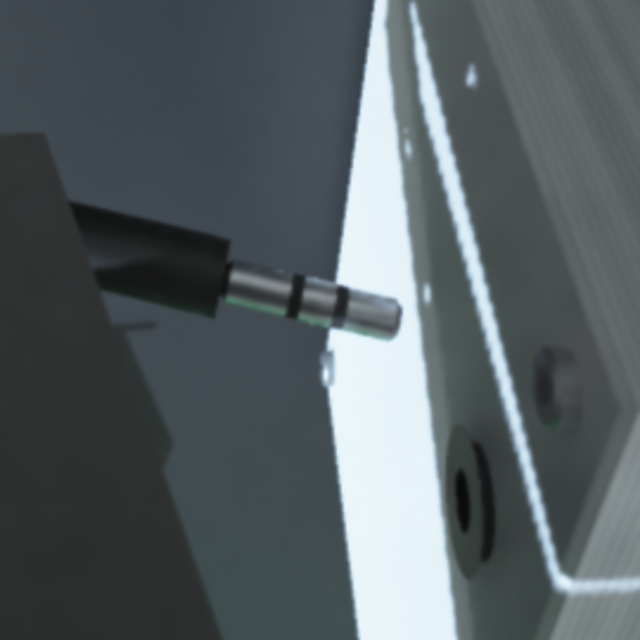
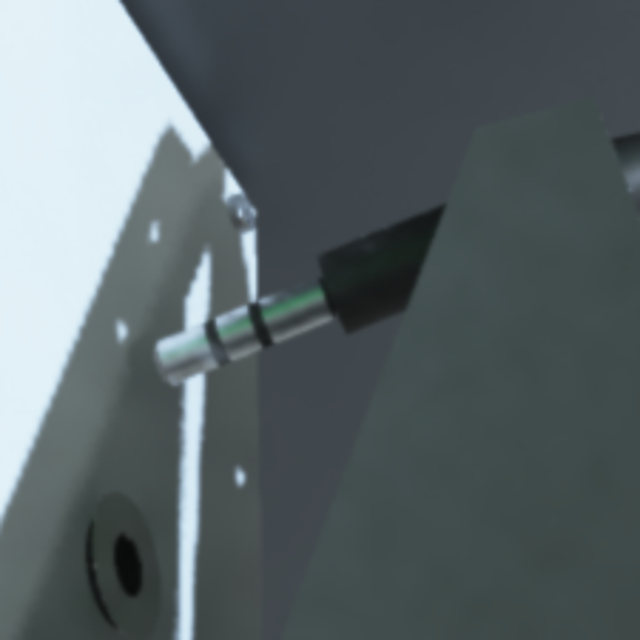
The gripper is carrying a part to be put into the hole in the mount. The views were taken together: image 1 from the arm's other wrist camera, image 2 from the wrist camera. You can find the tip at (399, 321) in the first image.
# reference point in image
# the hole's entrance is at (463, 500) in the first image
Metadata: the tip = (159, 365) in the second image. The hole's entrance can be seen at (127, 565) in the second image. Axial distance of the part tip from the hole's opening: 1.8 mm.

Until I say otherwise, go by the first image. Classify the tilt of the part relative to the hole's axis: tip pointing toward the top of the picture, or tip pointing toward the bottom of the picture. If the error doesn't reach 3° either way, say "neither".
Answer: down
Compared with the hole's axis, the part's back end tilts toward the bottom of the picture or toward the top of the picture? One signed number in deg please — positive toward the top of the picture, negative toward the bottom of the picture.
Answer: +11.7
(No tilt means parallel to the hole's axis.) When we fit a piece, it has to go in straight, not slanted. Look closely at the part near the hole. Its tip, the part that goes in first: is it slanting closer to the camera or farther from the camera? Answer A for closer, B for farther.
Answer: A
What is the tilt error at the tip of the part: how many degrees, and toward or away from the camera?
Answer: 1.9° toward the camera
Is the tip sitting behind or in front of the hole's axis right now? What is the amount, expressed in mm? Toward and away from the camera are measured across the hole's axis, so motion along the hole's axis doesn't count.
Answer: 9.9 mm behind
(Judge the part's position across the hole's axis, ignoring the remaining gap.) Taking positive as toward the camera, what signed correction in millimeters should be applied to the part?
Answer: +9.9 mm
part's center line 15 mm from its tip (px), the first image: (211, 275)
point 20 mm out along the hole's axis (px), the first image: (165, 482)
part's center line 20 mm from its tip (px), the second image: (404, 265)
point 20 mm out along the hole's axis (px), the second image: (404, 476)
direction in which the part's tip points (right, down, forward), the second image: [-0.93, 0.36, -0.12]
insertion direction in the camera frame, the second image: [-0.94, 0.33, 0.08]
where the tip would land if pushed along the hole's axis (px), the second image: (137, 373)
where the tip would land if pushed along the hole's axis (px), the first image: (423, 322)
